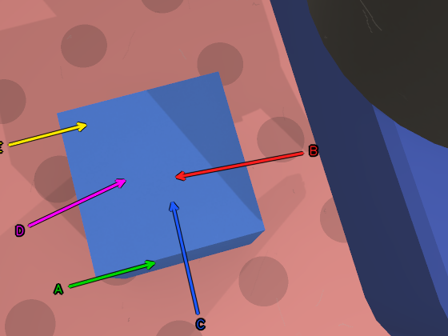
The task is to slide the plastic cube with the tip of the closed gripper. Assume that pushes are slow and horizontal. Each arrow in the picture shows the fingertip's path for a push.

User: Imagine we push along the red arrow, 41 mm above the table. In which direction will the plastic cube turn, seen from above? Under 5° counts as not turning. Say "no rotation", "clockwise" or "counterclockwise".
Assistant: no rotation
